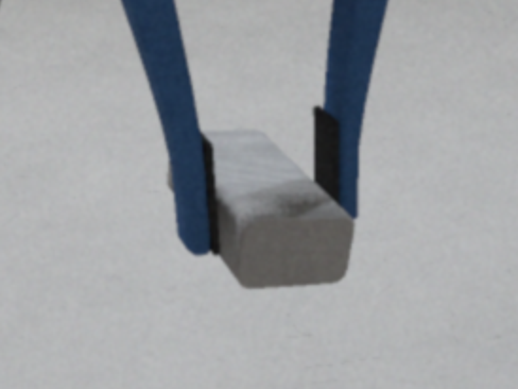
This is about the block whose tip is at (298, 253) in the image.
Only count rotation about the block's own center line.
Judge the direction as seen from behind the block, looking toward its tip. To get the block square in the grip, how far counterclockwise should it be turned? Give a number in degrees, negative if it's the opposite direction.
-9.6

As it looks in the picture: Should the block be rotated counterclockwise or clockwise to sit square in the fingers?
Counterclockwise
